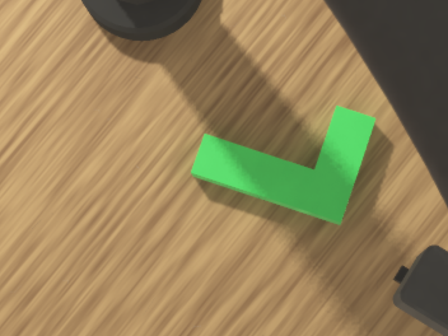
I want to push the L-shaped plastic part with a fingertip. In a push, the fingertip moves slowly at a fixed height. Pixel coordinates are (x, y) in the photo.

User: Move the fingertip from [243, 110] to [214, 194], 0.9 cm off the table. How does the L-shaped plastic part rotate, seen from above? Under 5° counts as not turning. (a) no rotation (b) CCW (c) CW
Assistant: b
